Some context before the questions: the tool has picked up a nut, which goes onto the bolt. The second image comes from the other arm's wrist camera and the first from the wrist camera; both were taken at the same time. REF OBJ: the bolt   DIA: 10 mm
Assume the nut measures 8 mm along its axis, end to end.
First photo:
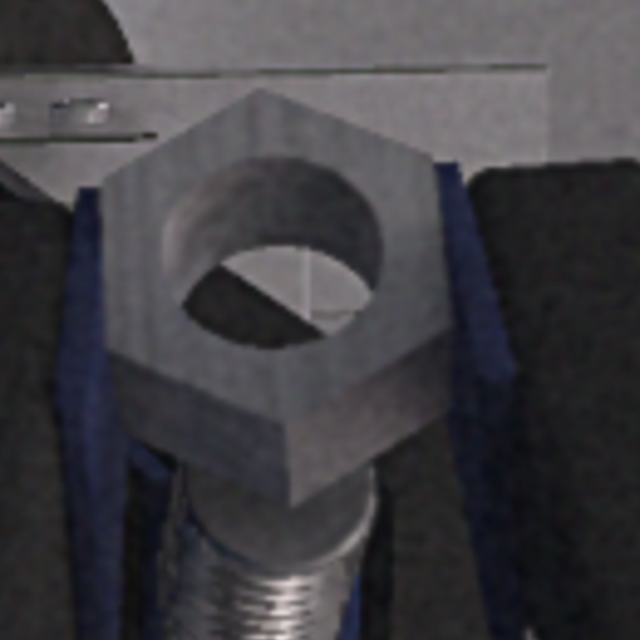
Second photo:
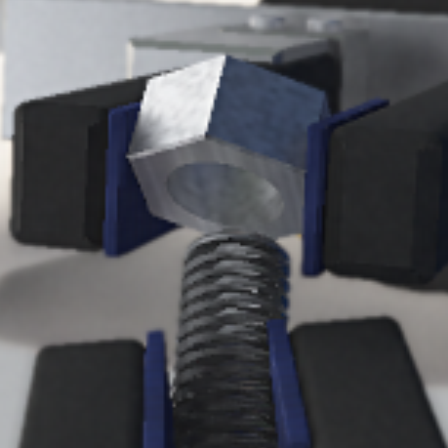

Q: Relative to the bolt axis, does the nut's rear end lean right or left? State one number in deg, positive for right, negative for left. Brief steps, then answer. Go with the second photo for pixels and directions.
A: Leading end at [224, 195]
10 mm back along its center line: [248, 101]
If it were straight, that would be at [231, 102]
The difference has a component of 16.2 px right
At about 11.11 px/mm, that's 16.2 / 11.11 = 1.5 mm
Its rear end leans asin(1.5 / 10) = 9° that way, so its leading end points left
Answer: +9

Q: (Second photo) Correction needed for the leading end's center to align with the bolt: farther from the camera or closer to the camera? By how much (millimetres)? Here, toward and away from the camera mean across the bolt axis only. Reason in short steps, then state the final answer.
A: The second photo: leading end at [224, 195], bolt at [237, 256]
The first photo: leading end at [279, 338], bolt at [278, 479]
Let g be the gap along the axis, d the offset away from the second photo's camera, and s the offset to the right in the second photo
s ≈ -1.5 mm
In the second photo it looks 5.2 mm out along the axis: 0.86 g - 0.51 d = 5.2
In the first photo it looks 6.6 mm out along the axis: 0.46 g - 0.78 d - 0.43 s = 6.6
Solving: g = 2.3 mm, d = -6.3 mm
Answer: 6.3 mm farther

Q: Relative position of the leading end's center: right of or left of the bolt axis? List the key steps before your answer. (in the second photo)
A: Leading end at [224, 195], bolt at [237, 256]
Gap along the axis ≈ 2.4 mm
Pushed straight on, it lands at [222, 218]
Its miss has a component of 17.6 px left
Scale that way ≈ 11.39 px/mm
Offset = 17.6 / 11.39 = 1.5 mm
Answer: Left

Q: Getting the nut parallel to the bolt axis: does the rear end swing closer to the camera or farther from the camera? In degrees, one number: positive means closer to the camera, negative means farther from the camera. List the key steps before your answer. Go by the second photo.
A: Leading end at [224, 195]
10 mm back along its center line: [248, 101]
If it were straight, that would be at [231, 102]
The difference has a component of 2.6 px closer to the camera
At about 6.42 px/mm, that's 2.6 / 6.42 = 0.4 mm
Its rear end leans asin(0.4 / 10) = 2° that way, so its leading end points farther from the camera
Answer: -2
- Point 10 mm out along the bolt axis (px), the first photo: [303, 381]
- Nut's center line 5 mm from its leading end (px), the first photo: [275, 287]
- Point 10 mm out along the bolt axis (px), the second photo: [244, 163]
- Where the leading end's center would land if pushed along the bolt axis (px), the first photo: [273, 362]

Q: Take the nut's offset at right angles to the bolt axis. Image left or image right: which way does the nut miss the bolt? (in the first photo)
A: Image left
